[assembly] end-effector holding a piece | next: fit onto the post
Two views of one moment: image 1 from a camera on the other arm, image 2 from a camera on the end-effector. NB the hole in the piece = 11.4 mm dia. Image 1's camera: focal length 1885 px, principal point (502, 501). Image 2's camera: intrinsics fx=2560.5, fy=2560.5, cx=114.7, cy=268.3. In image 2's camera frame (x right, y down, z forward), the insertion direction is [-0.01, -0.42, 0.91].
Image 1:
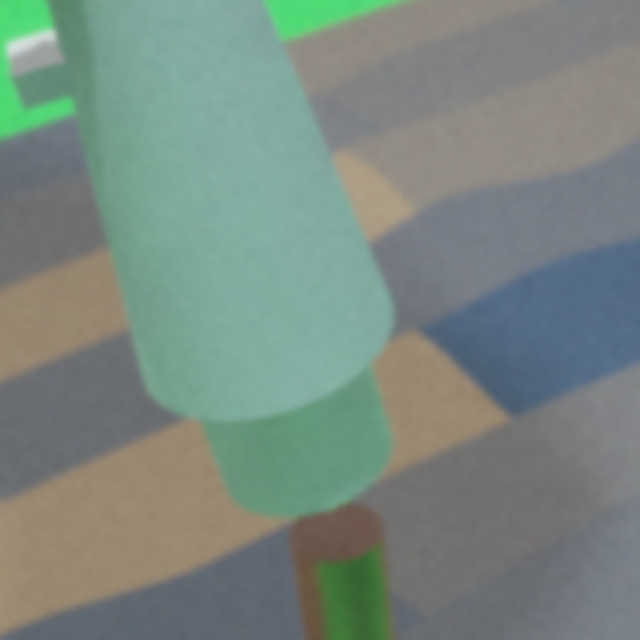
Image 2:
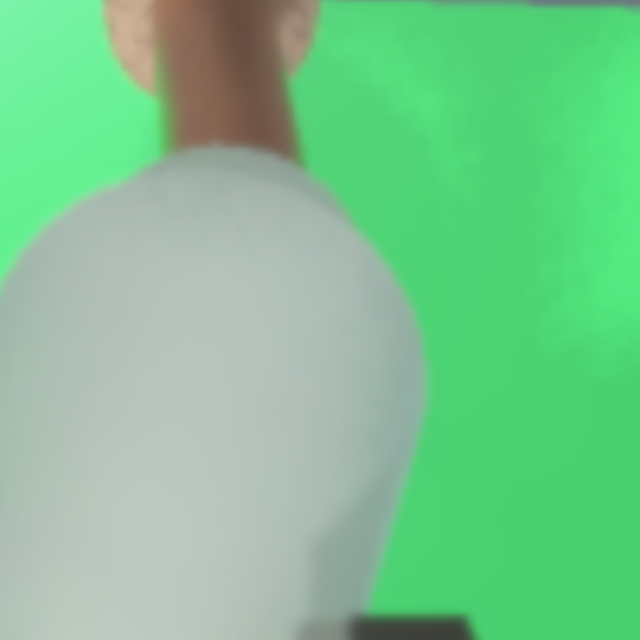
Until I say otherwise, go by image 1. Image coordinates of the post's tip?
(336, 531)

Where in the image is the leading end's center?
(308, 460)

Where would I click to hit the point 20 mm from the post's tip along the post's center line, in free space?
(317, 384)

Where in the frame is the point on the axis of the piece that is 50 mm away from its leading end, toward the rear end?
(168, 44)

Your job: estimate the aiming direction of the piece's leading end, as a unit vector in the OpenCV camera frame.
[0.19, 0.74, 0.64]

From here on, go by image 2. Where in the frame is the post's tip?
(241, 228)

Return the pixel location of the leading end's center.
(224, 280)

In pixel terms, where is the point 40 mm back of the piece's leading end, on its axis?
(158, 564)

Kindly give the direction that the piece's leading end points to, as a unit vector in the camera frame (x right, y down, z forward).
[0.12, -0.36, 0.93]

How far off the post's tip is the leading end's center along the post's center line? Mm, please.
10.4 mm

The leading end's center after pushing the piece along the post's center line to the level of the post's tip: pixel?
(216, 217)

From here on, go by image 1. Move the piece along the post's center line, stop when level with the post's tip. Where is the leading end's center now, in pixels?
(318, 534)

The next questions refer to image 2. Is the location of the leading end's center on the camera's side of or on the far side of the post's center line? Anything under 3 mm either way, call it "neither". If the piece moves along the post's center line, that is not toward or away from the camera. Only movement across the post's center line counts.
neither

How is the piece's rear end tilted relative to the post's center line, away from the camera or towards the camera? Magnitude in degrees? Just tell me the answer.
towards, 5 deg

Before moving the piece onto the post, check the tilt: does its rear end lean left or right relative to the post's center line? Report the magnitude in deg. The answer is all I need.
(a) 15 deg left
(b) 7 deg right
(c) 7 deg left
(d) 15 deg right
c

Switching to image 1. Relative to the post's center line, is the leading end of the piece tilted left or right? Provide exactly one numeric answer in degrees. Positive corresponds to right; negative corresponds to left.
9

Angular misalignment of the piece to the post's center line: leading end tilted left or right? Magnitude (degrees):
right, 9 deg

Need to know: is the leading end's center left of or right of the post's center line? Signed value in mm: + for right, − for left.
-2.0
